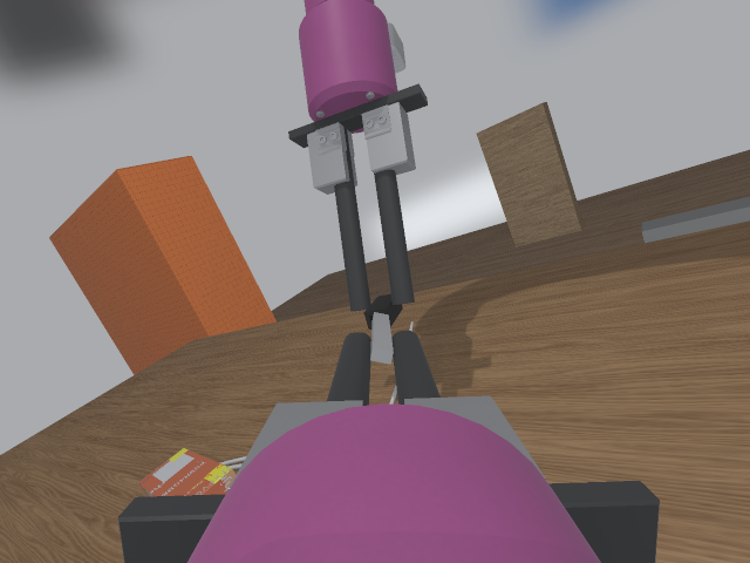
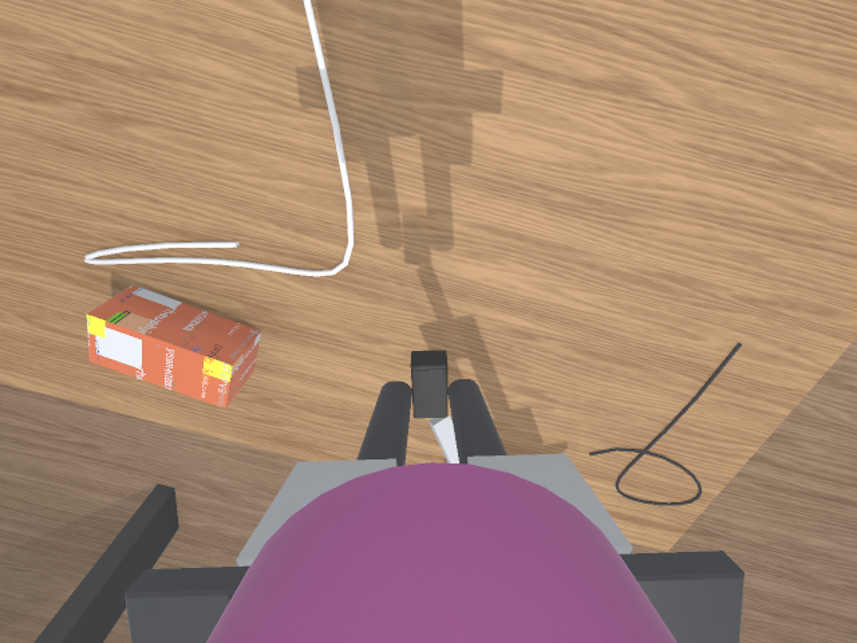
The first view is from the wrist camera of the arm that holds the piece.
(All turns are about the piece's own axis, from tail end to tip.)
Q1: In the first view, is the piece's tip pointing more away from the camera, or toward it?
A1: away

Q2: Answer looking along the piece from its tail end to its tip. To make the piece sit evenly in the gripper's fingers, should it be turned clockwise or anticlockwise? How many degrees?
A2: anticlockwise, 13.3°
